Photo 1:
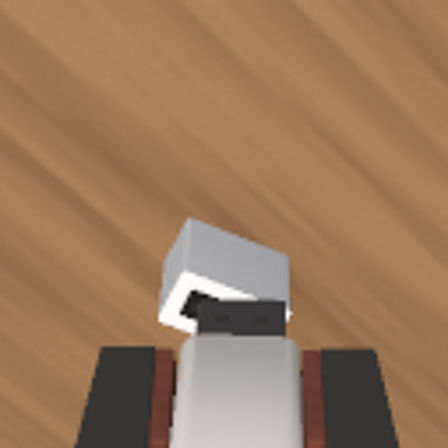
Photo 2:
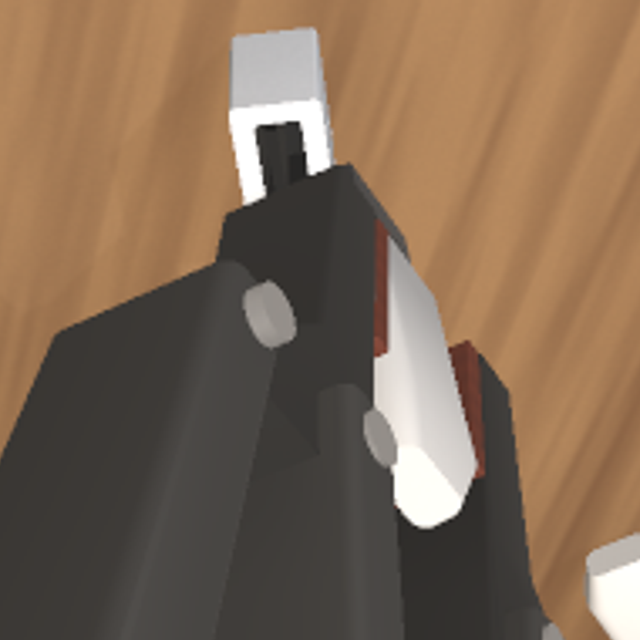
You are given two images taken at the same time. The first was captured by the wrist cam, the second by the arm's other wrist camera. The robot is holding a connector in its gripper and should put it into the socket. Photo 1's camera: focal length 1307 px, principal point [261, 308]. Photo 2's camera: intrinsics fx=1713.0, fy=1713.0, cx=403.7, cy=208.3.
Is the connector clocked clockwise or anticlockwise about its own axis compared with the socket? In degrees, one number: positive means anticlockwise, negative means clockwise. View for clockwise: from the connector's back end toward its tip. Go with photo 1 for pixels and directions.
24

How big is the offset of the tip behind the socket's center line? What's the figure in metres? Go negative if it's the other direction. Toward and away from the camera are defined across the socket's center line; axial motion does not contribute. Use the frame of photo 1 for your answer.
-0.008

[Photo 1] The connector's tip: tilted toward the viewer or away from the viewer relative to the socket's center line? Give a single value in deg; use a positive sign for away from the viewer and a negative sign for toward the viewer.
5

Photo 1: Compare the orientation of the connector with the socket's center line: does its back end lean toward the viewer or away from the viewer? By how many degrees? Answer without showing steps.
Toward, 5°
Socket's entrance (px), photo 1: [224, 316]
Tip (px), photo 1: [242, 312]
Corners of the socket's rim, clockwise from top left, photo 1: [191, 288], [270, 317], [255, 343], [178, 314]
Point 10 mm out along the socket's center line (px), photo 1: [222, 356]
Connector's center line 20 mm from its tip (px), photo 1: [239, 392]
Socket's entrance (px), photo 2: [284, 170]
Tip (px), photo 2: [360, 209]
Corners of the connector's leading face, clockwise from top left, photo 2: [312, 180], [349, 160], [406, 237], [370, 257]
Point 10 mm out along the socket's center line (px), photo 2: [286, 225]
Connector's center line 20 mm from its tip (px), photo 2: [383, 325]
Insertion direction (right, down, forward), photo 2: [-0.07, -0.60, 0.80]
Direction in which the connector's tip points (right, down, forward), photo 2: [-0.14, -0.56, 0.82]
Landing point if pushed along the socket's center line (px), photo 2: [355, 157]
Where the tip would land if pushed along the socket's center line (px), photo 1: [243, 274]

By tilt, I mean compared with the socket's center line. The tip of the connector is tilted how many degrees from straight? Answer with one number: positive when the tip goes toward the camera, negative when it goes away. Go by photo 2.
-3°

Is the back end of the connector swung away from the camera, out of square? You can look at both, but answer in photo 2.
No
